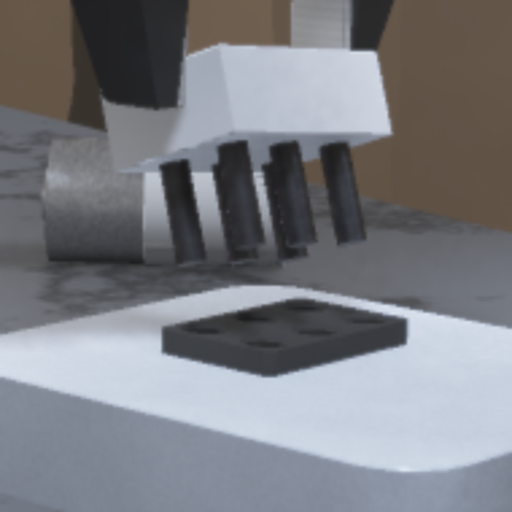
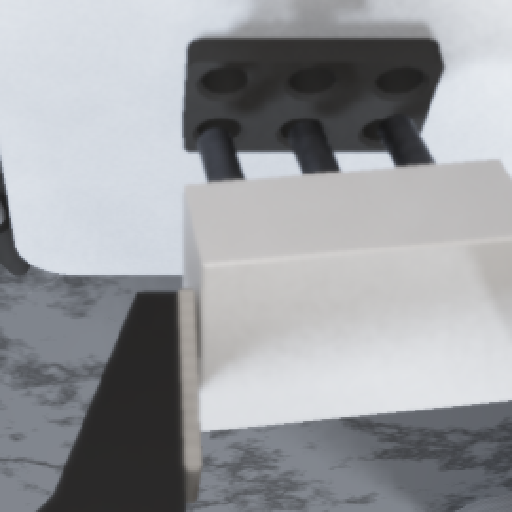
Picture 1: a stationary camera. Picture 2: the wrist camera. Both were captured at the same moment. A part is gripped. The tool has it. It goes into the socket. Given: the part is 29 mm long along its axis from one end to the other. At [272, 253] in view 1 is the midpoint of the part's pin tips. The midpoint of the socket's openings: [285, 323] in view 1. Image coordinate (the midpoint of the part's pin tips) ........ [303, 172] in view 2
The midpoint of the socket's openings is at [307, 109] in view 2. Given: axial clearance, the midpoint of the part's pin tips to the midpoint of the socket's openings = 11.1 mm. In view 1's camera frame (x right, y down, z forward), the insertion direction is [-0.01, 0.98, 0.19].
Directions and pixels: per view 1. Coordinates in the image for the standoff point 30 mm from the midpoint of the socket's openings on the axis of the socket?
[291, 131]
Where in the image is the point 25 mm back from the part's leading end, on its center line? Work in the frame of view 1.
[243, 95]
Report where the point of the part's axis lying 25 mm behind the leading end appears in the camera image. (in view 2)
[357, 309]
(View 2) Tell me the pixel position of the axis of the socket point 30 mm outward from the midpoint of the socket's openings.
[333, 312]
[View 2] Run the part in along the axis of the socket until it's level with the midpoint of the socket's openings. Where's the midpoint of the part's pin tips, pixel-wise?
[295, 103]
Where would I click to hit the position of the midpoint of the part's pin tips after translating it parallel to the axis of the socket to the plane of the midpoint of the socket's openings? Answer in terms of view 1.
[270, 323]
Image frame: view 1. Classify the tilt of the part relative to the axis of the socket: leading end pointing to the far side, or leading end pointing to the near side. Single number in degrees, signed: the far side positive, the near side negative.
-18
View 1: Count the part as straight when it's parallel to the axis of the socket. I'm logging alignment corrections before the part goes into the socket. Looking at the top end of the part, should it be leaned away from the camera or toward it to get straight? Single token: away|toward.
toward
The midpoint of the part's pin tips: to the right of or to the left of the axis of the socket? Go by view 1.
Left
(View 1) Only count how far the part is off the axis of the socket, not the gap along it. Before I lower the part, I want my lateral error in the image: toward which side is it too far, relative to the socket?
The left.
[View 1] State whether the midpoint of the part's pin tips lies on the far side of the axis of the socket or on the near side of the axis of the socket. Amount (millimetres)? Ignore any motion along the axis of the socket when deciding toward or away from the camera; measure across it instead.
Near side, 0.5 mm
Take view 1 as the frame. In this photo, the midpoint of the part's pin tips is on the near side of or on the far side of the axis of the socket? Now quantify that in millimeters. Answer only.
Near side, 0.5 mm
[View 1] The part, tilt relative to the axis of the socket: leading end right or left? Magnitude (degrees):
Right, 12°
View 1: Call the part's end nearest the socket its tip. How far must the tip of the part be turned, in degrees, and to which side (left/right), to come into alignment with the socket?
12 degrees, left
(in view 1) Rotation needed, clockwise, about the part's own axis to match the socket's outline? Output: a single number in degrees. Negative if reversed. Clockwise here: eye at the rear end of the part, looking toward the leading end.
0
